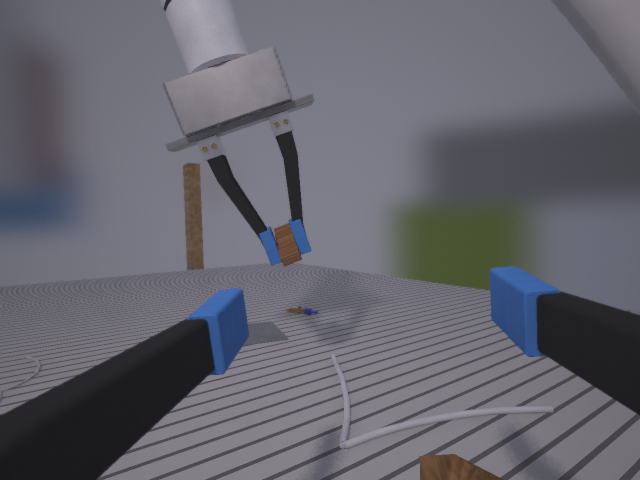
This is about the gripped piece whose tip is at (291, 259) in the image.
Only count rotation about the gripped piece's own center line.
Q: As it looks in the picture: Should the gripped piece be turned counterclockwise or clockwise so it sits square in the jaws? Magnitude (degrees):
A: Clockwise, 2°
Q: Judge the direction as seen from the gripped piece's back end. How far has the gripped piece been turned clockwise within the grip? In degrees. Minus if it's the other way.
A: 2
